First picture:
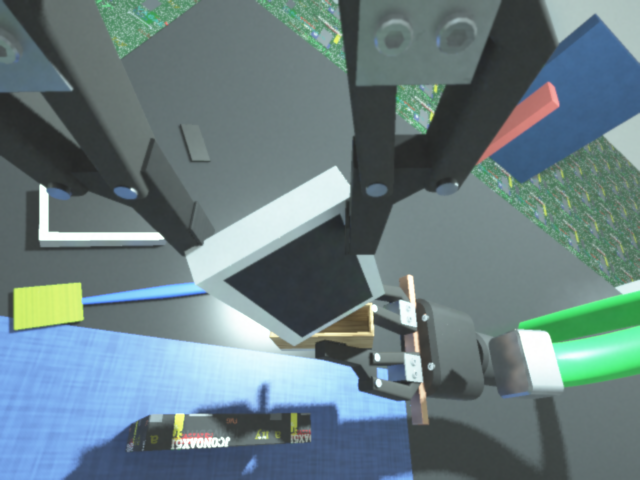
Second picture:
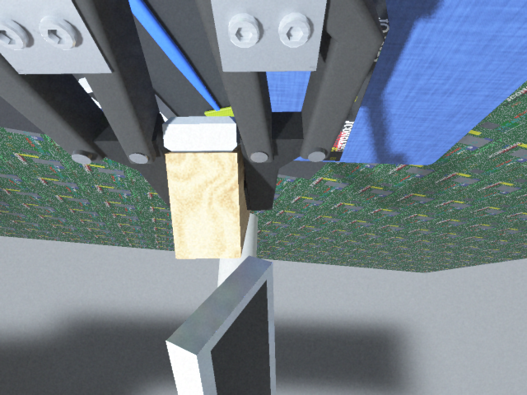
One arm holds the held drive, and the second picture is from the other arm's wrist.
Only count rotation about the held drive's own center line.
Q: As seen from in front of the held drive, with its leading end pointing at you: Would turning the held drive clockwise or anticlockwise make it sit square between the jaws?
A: anticlockwise

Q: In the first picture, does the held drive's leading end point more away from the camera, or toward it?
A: away

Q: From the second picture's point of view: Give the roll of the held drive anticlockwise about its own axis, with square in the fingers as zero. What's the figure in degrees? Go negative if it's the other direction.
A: -27

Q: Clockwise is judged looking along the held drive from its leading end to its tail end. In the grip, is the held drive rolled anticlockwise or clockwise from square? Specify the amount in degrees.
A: clockwise, 27°

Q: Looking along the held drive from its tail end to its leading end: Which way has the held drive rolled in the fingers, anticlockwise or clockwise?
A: anticlockwise
